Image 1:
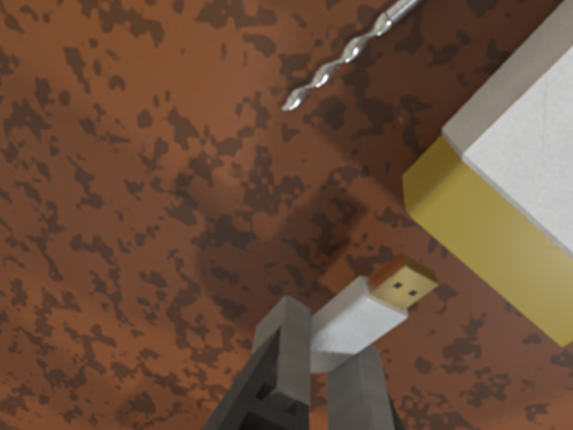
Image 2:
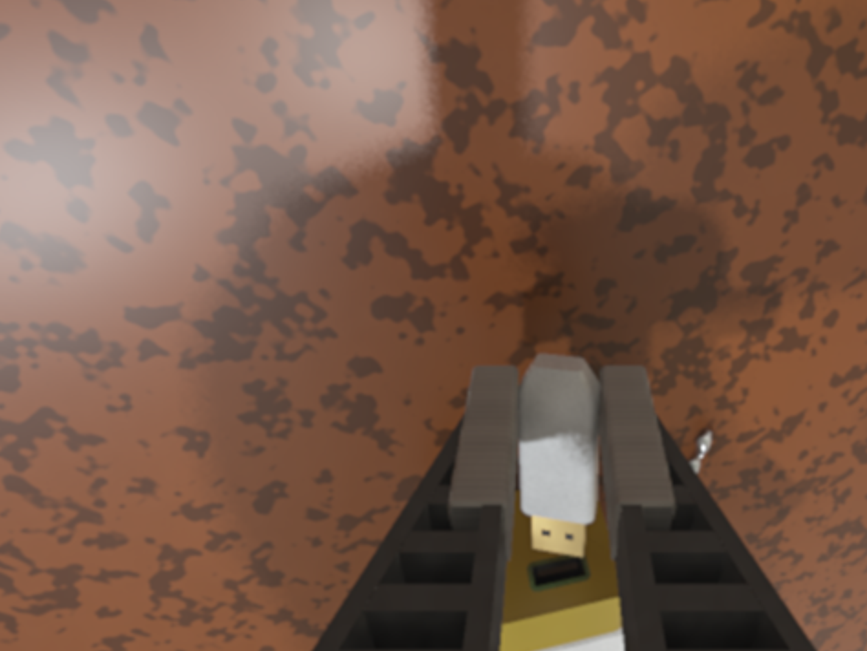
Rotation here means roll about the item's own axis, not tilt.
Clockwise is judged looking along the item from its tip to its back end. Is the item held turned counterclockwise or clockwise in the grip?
counterclockwise
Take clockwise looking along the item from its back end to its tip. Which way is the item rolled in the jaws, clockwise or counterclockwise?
clockwise
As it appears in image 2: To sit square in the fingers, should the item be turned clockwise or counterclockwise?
counterclockwise
